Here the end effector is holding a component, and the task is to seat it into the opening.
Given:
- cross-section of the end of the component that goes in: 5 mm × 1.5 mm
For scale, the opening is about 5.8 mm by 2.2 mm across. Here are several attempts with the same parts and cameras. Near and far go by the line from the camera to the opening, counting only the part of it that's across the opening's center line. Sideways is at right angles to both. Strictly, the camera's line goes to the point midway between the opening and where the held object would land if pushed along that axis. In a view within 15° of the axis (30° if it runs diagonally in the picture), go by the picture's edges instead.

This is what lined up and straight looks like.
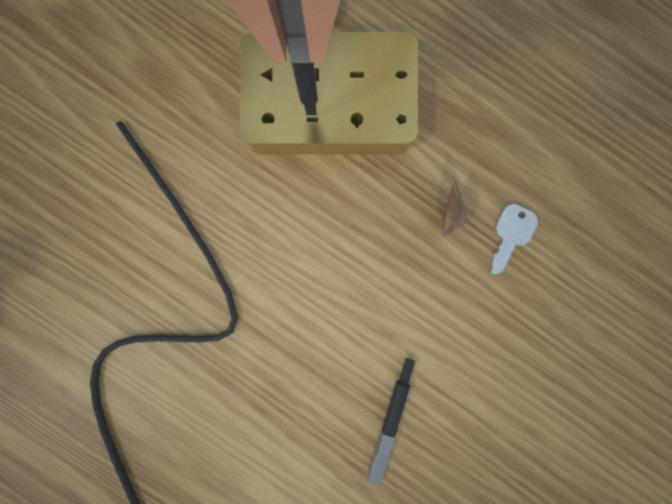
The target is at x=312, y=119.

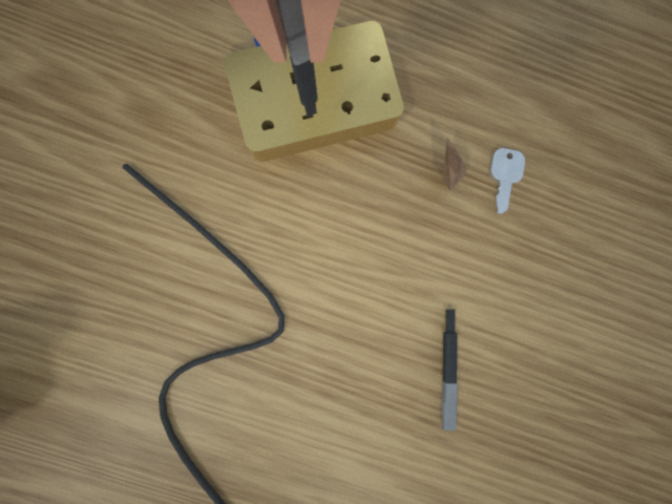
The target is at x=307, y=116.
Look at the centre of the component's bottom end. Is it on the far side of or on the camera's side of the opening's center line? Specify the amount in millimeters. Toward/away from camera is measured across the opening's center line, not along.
7.8 mm to the camera's side
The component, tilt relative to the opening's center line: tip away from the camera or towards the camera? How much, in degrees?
2 deg away
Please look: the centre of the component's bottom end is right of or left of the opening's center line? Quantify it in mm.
2.0 mm right
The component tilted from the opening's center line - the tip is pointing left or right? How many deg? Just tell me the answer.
3 deg right

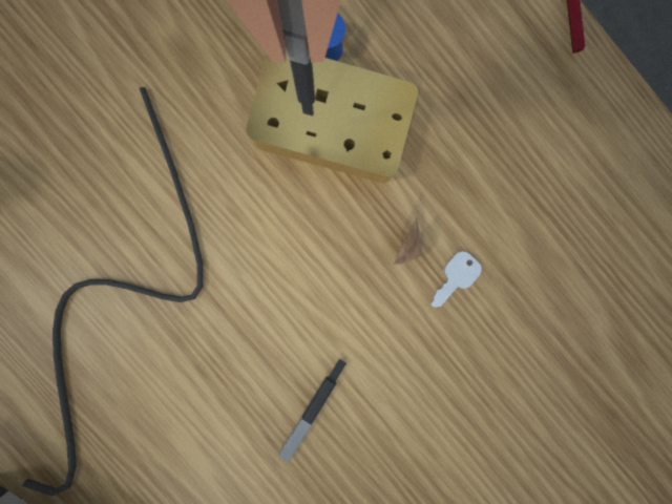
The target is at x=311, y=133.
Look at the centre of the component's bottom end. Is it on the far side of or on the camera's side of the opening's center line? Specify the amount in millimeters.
0.0 mm
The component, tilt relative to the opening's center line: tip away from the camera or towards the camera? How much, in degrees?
0 deg
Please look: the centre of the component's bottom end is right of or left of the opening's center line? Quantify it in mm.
0.0 mm
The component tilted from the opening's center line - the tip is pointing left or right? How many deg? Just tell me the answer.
0 deg

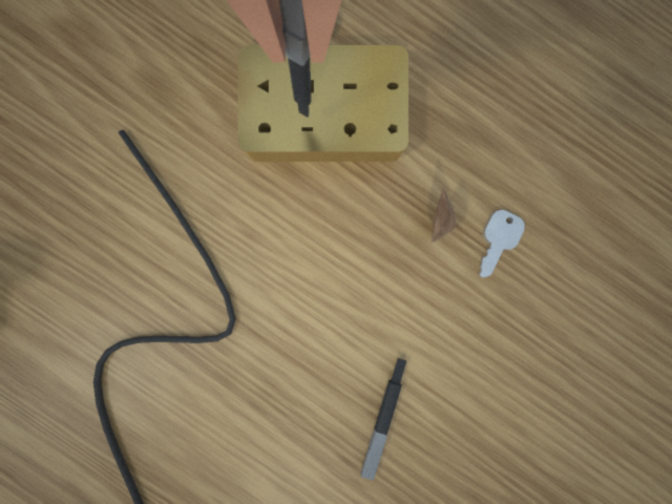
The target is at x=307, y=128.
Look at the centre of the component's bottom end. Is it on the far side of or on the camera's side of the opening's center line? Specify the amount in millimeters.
2.3 mm to the far side
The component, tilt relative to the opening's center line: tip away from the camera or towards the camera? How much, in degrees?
1 deg away
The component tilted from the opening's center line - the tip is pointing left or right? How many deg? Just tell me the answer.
4 deg left

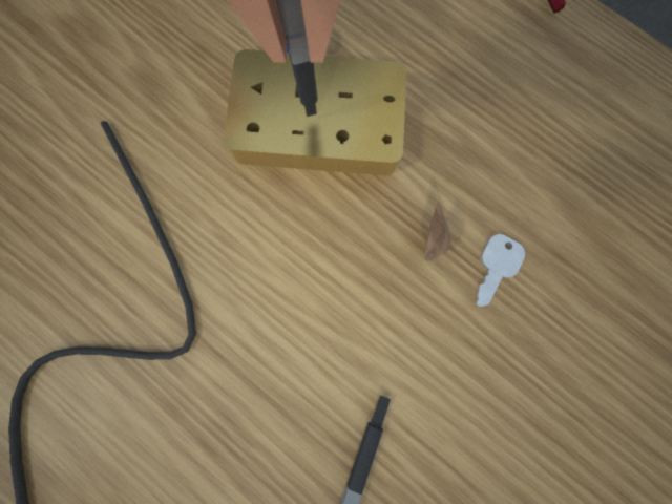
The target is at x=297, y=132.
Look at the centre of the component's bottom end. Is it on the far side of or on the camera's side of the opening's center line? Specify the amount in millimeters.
5.1 mm to the far side
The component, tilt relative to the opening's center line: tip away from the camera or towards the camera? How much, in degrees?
8 deg away
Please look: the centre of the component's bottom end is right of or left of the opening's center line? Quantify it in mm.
7.8 mm right
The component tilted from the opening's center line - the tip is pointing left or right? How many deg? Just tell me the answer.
2 deg right

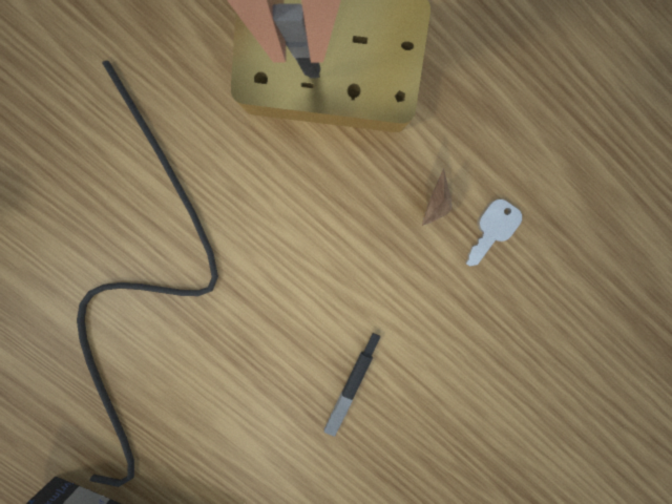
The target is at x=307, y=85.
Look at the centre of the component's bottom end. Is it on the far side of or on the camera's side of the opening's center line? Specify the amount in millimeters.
2.9 mm to the far side
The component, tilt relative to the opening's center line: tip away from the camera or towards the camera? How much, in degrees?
12 deg away
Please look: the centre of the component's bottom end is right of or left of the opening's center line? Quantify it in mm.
4.2 mm right
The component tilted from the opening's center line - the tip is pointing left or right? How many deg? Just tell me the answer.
4 deg right

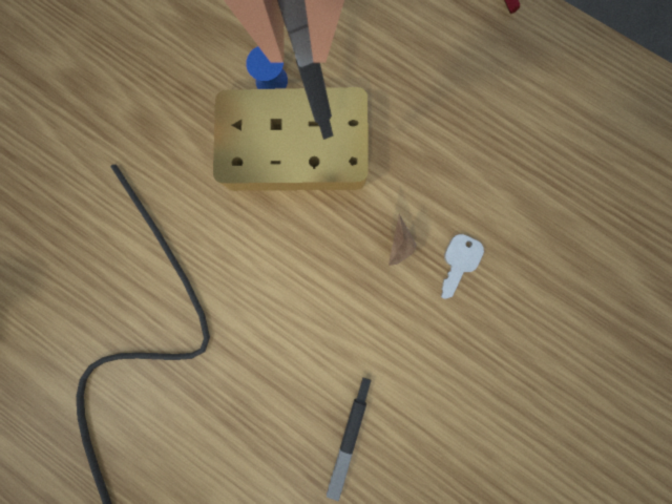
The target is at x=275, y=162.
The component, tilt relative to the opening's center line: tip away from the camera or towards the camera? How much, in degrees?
12 deg towards
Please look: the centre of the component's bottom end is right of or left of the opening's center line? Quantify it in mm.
29.8 mm right
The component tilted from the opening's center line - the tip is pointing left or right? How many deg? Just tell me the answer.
2 deg right
